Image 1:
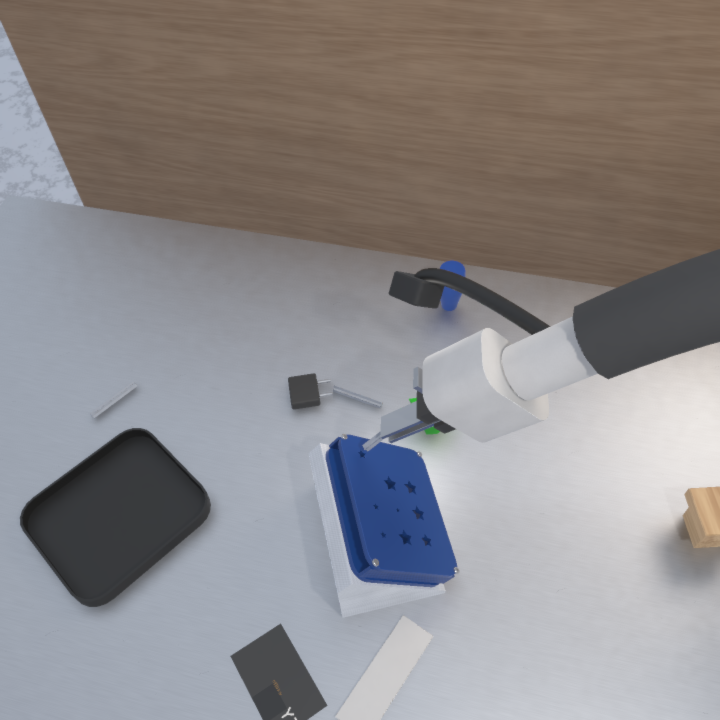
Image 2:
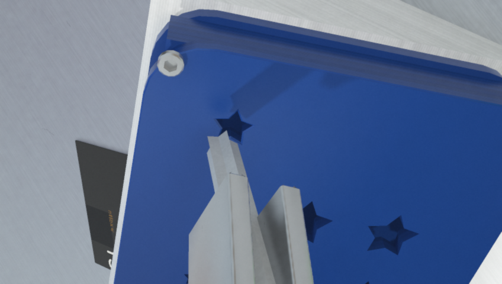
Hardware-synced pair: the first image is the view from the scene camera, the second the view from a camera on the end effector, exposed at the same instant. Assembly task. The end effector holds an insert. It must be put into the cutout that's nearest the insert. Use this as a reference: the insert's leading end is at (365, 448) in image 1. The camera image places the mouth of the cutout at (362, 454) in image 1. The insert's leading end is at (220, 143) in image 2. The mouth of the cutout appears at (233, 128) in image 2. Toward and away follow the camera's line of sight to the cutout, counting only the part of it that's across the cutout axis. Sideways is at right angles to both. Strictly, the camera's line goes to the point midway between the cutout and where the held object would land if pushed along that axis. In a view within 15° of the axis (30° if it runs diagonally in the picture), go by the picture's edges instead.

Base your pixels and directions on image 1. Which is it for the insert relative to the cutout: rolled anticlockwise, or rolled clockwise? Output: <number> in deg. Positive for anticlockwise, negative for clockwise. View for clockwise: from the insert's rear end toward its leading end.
-8.6

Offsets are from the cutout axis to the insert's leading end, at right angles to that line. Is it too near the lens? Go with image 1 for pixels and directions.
Yes

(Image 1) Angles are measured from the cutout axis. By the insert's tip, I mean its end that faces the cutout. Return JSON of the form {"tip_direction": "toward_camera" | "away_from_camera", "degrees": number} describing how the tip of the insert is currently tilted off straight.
{"tip_direction": "toward_camera", "degrees": 6.9}

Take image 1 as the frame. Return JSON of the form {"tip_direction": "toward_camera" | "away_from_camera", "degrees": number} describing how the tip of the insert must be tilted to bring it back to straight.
{"tip_direction": "away_from_camera", "degrees": 6.9}
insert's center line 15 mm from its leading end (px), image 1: (375, 439)
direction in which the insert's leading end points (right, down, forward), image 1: [-0.68, 0.59, 0.43]
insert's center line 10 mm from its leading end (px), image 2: (226, 165)
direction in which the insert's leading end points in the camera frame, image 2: [-0.17, -0.53, 0.83]
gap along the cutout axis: 8.9 mm
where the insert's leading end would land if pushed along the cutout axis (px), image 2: (220, 124)
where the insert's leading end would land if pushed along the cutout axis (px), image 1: (359, 453)
